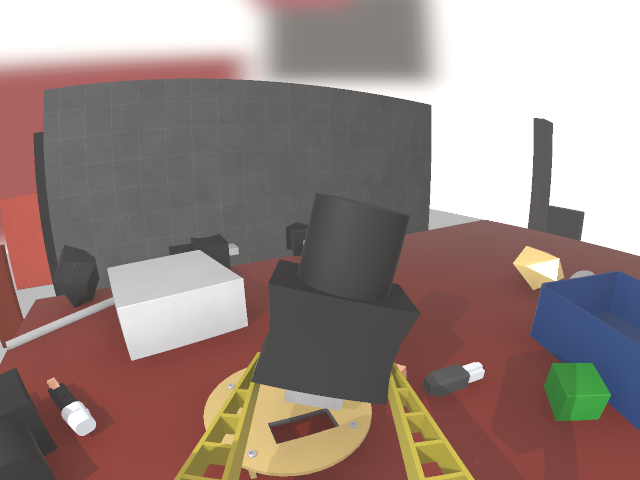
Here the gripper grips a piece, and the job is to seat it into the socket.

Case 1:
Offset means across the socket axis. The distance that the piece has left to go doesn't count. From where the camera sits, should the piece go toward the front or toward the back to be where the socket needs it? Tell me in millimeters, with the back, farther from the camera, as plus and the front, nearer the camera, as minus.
-2 mm
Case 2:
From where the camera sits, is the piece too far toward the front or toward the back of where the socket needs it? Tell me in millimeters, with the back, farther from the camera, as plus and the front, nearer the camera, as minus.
+2 mm
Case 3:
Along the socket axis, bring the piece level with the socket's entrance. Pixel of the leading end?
(312, 421)
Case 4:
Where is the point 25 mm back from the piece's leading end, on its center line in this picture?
(323, 358)
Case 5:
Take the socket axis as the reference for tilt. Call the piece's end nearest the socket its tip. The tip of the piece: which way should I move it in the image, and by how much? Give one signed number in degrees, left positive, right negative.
-13°
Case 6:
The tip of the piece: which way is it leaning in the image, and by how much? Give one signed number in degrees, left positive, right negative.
13°
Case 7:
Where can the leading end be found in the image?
(312, 400)
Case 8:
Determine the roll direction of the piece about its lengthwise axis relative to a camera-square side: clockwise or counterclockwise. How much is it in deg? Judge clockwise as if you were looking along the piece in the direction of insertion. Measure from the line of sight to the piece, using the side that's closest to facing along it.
9° counterclockwise
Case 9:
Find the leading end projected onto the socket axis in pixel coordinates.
(302, 404)
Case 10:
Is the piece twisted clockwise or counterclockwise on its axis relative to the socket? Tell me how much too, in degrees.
23° clockwise
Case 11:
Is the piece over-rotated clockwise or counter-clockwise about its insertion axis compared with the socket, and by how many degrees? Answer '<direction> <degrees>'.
clockwise 23
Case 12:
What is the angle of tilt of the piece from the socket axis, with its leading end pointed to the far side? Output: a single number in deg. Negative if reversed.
-3
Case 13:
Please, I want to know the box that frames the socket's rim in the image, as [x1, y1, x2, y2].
[270, 409, 336, 442]
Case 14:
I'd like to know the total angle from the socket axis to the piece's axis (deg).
14
